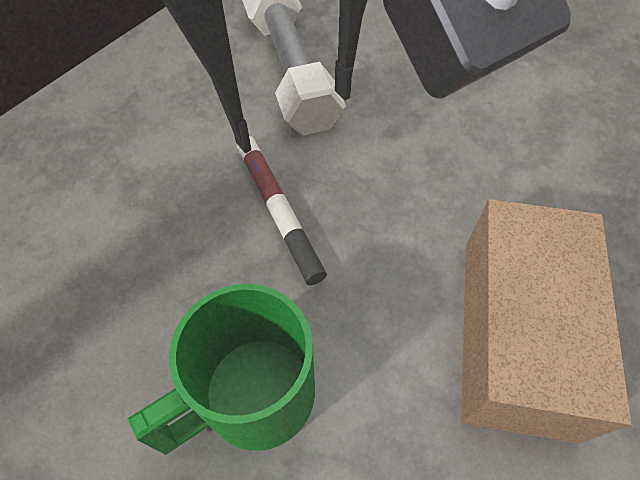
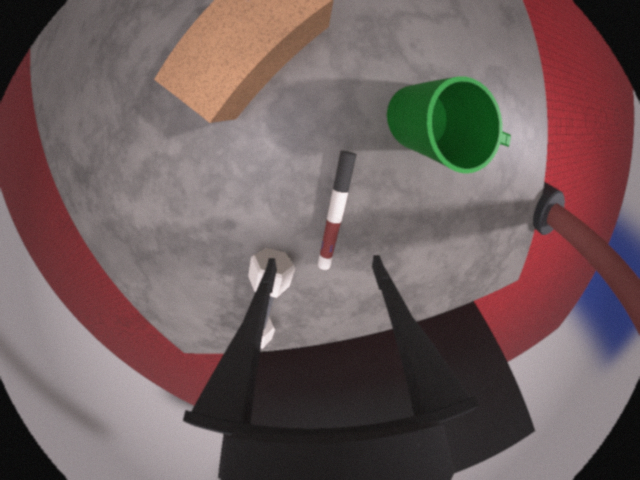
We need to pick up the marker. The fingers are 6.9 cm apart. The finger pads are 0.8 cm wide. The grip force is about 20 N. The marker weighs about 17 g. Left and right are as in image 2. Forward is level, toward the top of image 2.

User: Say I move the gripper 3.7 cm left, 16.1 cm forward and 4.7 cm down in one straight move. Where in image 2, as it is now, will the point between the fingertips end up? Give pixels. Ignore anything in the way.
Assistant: [271, 37]

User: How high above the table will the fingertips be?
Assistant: 5.2 cm

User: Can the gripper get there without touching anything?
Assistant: No
